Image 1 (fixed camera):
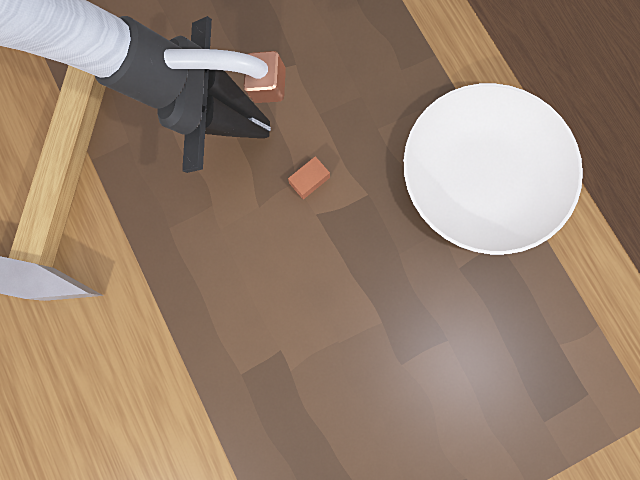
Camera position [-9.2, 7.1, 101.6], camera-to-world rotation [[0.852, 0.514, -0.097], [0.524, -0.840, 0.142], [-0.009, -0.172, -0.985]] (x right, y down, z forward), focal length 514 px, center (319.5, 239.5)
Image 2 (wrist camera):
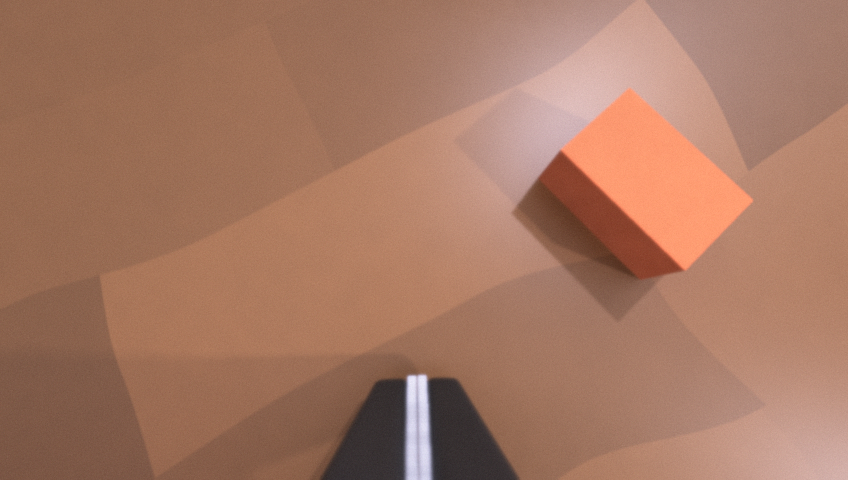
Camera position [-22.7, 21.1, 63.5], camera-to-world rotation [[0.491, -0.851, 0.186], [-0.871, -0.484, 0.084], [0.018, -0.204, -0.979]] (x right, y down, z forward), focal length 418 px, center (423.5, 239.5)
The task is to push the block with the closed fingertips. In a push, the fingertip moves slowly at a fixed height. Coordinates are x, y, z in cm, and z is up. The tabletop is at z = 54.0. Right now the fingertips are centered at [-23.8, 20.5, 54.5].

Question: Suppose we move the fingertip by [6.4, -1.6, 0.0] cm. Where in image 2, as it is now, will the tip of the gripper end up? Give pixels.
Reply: [615, 170]

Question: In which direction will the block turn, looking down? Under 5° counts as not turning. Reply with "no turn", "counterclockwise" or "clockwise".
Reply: clockwise
